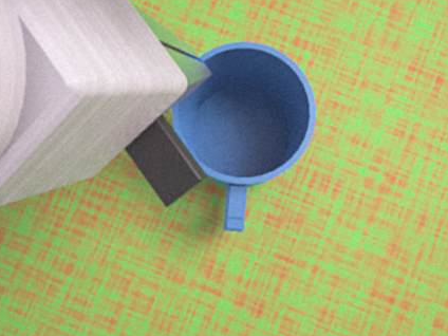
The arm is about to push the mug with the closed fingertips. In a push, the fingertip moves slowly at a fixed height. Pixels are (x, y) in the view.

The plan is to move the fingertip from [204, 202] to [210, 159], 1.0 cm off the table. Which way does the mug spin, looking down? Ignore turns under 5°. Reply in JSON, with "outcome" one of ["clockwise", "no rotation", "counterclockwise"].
{"outcome": "clockwise"}
